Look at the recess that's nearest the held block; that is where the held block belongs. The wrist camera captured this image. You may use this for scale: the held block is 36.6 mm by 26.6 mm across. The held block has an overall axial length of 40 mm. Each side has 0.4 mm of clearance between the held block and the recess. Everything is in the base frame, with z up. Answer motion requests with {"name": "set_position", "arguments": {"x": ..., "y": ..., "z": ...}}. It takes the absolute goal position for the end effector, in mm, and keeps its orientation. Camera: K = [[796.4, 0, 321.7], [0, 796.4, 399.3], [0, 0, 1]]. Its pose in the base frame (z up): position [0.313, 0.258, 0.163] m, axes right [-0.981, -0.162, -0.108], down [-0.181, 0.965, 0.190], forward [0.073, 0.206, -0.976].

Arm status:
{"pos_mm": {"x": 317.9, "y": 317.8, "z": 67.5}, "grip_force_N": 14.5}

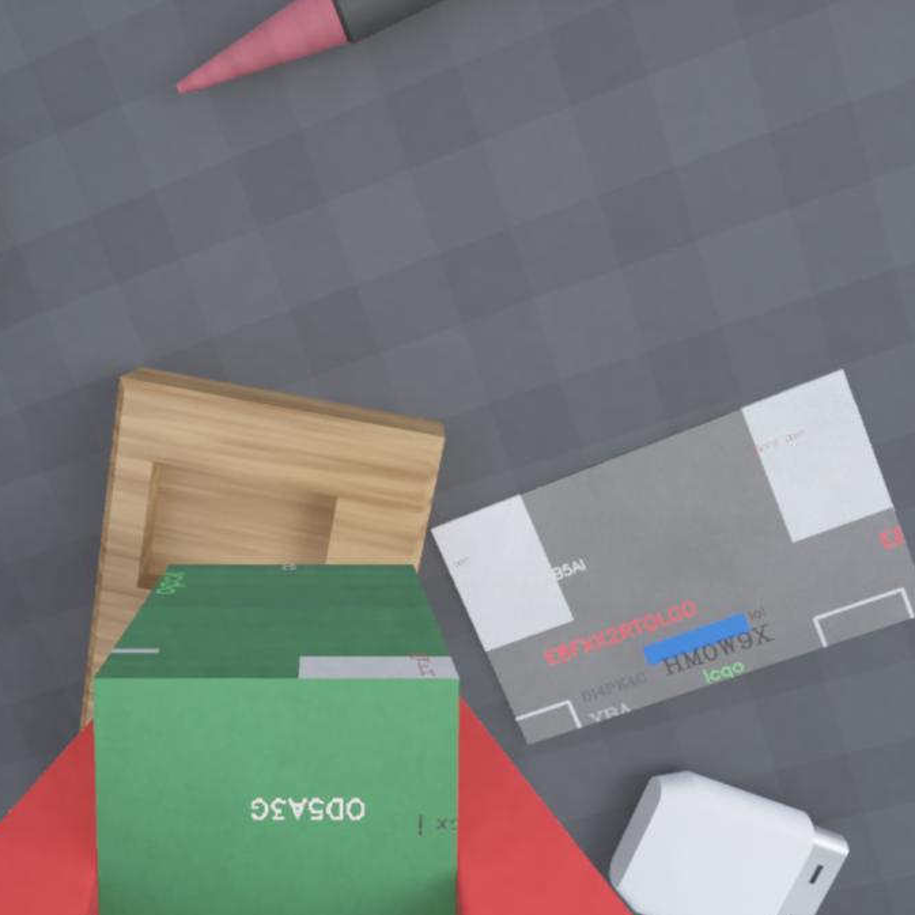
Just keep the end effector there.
{"name": "set_position", "arguments": {"x": 317.9, "y": 317.8, "z": 67.5}}

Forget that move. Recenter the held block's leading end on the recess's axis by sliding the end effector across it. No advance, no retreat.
{"name": "set_position", "arguments": {"x": 335.1, "y": 318.9, "z": 67.5}}
